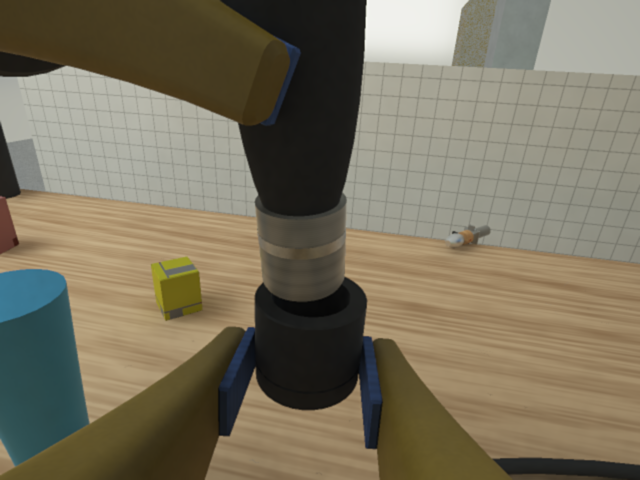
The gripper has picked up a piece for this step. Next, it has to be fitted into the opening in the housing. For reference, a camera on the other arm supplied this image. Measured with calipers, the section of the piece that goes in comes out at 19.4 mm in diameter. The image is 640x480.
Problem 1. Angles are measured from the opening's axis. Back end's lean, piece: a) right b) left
b
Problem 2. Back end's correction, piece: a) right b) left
a
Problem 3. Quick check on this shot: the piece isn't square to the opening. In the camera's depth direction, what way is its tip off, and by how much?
Away from the camera, 6°
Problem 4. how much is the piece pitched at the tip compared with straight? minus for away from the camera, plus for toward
-6°
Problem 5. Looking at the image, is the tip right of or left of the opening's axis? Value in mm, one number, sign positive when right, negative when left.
-2.1
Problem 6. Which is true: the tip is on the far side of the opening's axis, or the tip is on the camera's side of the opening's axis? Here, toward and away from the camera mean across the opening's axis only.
Camera's side
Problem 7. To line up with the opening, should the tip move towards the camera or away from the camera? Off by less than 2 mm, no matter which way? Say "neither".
Away
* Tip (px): [303, 276]
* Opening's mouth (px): [311, 294]
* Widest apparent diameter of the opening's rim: 79 px
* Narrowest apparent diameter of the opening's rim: 42 px
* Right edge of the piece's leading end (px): [342, 276]
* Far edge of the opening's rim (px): [311, 275]
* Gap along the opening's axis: 6.4 mm
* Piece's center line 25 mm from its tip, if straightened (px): [308, 173]
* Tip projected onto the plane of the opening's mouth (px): [302, 300]
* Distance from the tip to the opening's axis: 3.4 mm
